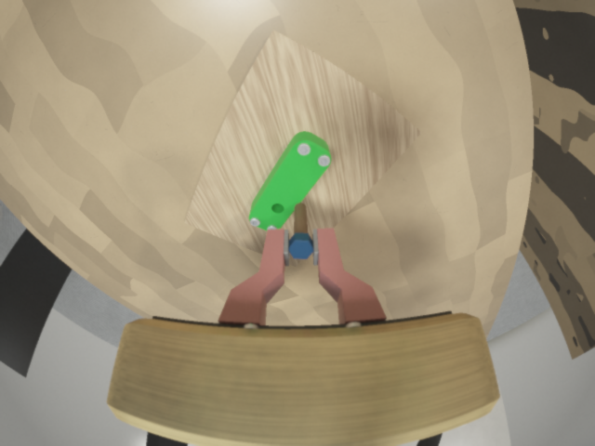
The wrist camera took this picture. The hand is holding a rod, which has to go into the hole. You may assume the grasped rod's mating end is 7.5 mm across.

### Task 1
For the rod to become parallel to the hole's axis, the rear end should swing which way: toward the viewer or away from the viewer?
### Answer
Away
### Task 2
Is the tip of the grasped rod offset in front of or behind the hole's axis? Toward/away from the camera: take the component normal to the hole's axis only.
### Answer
In front
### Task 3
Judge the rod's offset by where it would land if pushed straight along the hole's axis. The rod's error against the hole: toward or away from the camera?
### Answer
Toward
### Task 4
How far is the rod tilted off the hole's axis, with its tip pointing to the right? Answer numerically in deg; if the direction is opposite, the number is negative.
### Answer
1
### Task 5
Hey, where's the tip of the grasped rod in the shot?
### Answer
(300, 208)
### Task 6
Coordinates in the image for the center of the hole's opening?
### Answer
(277, 208)
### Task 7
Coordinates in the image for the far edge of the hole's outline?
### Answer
(277, 213)
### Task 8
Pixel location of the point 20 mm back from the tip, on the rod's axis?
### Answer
(300, 224)
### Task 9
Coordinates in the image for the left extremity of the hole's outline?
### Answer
(271, 208)
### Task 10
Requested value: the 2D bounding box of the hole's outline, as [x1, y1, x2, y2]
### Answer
[271, 203, 284, 213]
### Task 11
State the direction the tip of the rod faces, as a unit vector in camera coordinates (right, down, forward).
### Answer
[0.00, -0.51, 0.86]
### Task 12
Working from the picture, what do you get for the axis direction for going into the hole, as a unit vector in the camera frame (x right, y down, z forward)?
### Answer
[0.00, -0.68, 0.74]
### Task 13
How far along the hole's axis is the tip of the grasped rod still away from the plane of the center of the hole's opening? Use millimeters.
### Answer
3.3 mm
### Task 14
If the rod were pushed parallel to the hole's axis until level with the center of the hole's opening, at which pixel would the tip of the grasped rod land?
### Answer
(300, 204)
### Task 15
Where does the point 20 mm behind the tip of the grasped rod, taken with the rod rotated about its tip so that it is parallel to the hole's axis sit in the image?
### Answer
(300, 230)
